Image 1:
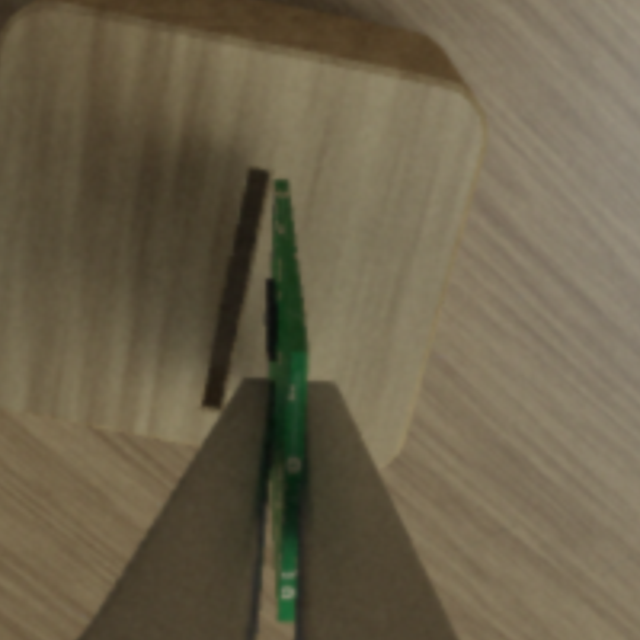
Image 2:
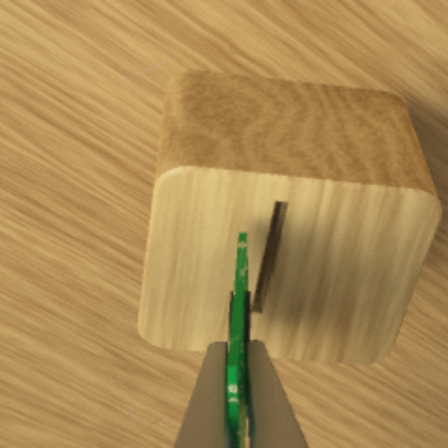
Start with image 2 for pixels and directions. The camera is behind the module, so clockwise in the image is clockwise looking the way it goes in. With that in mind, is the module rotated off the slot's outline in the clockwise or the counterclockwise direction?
It's rotated off in the counterclockwise direction.

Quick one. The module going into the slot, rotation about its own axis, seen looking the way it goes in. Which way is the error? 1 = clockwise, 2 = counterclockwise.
2

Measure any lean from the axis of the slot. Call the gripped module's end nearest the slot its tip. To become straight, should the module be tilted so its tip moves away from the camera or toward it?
It should be tilted so its tip moves toward the camera.

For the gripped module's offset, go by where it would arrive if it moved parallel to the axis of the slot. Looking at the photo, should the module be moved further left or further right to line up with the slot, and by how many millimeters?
Further right, 5.3 mm

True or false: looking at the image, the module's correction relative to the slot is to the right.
True

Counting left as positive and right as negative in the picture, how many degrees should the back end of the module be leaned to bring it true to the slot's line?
-4°

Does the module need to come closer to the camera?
Yes.
